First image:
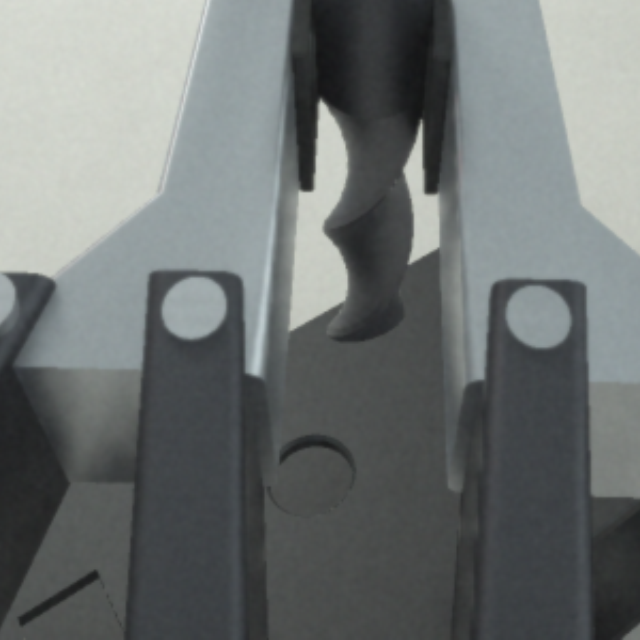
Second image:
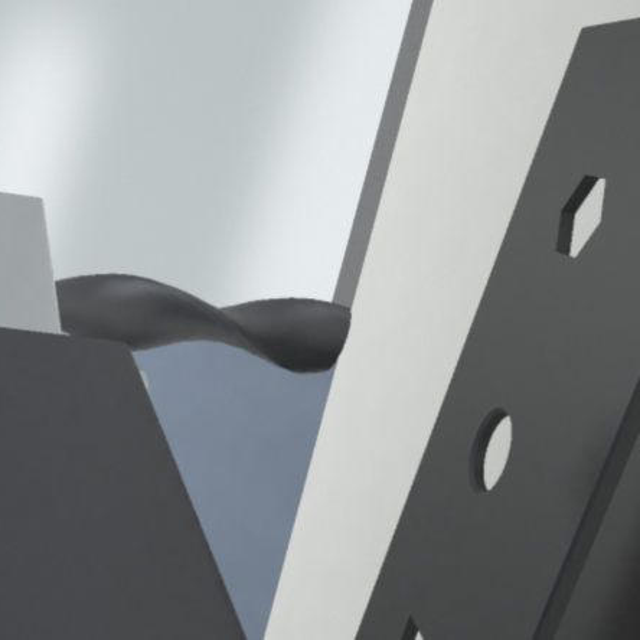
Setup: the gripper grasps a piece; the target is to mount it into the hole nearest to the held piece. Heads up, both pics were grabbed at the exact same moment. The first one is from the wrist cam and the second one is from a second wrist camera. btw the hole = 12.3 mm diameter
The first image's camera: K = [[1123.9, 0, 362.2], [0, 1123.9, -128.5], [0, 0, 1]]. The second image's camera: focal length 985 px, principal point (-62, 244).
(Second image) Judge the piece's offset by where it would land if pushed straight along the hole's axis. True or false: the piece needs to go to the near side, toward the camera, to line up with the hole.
False
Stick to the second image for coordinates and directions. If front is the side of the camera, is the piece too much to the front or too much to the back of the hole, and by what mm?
Too much to the front, 6.0 mm.
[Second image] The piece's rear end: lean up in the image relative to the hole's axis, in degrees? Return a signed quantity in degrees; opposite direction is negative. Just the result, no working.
-9
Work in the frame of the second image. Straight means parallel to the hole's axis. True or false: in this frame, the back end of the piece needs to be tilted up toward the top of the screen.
True
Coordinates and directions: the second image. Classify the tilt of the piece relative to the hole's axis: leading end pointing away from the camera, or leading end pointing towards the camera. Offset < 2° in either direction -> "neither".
away
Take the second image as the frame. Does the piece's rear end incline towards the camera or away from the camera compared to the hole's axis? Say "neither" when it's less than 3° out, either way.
towards
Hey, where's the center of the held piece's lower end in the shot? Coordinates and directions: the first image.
(365, 321)
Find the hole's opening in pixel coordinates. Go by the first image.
(310, 474)
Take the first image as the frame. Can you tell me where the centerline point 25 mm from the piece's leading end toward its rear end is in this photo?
(367, 230)
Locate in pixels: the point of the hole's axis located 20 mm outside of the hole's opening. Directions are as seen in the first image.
(293, 376)
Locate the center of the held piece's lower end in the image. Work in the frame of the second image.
(335, 339)
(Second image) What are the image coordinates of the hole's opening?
(489, 450)
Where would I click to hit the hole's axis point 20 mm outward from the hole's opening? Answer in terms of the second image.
(353, 409)
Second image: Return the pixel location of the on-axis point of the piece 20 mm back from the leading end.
(209, 323)
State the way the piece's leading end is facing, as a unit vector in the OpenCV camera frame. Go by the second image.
[0.98, 0.13, 0.14]
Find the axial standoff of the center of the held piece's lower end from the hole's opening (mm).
26.7
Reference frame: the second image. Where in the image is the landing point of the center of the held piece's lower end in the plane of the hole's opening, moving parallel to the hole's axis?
(523, 393)
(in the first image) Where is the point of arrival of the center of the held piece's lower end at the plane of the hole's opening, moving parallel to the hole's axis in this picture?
(384, 454)
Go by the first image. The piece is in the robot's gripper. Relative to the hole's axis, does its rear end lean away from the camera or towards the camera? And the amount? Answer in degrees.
20° towards
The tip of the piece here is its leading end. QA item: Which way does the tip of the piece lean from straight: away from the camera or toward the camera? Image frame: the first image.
The tip leans 20° away from the camera.
